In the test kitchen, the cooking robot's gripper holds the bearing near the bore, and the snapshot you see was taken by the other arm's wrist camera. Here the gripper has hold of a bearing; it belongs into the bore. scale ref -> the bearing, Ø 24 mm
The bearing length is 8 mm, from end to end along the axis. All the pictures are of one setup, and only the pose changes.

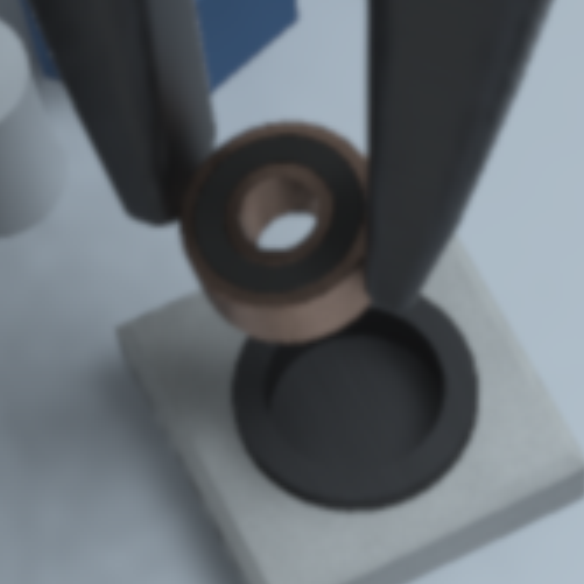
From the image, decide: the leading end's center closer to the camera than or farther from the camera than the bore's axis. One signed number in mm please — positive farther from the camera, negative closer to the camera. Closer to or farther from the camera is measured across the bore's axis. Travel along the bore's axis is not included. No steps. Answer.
3

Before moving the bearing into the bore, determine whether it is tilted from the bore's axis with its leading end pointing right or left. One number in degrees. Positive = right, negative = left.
8

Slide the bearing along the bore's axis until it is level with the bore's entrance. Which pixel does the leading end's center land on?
(311, 369)

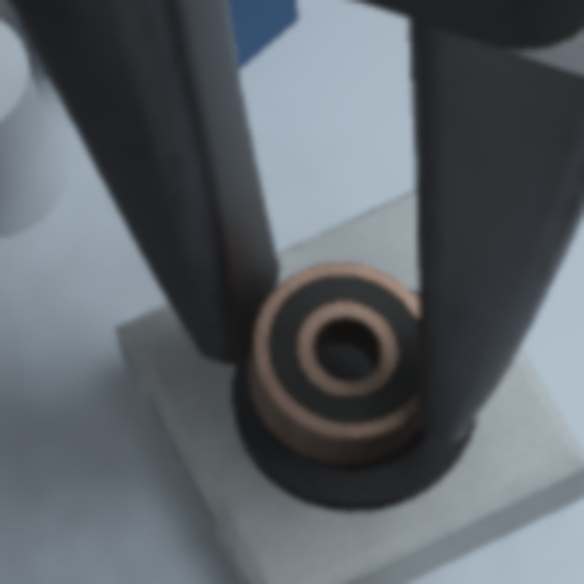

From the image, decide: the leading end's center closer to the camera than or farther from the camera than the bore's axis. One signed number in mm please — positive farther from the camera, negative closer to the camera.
-1

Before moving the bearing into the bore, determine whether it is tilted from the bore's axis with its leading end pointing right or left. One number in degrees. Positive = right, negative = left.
-10

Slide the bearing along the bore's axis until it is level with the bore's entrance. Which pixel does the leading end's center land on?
(342, 392)
